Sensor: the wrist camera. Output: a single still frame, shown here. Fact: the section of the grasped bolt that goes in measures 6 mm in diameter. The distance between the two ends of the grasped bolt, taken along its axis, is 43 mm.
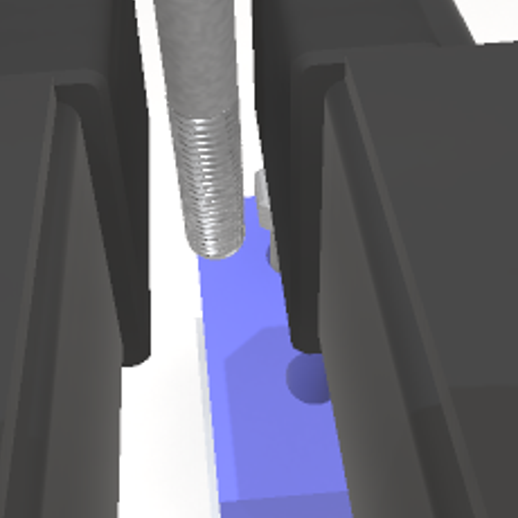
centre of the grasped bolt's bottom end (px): (215, 234)
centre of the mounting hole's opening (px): (313, 377)
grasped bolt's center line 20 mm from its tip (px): (203, 107)
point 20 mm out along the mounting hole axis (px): (317, 291)
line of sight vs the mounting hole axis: 28°
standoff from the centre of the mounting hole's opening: 38.0 mm
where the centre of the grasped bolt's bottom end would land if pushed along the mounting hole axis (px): (230, 415)
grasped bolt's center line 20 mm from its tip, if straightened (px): (204, 90)
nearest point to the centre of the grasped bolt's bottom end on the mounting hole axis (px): (321, 192)
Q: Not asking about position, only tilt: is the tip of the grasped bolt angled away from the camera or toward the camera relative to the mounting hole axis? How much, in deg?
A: 5° away
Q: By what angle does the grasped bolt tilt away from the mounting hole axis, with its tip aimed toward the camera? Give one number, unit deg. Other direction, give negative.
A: -5
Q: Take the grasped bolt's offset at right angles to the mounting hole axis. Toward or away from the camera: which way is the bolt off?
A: Toward the camera
